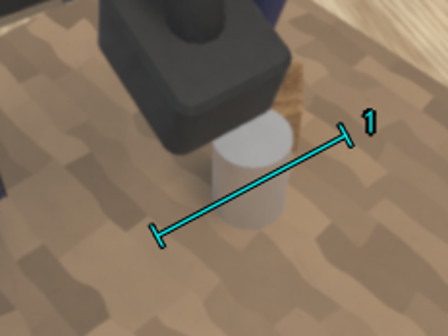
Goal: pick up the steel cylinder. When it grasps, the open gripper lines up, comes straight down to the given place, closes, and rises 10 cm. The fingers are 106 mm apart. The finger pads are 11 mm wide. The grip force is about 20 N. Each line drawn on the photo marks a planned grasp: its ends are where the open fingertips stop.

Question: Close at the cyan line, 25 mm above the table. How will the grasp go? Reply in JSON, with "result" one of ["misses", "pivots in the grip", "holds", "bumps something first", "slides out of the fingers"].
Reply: {"result": "holds"}
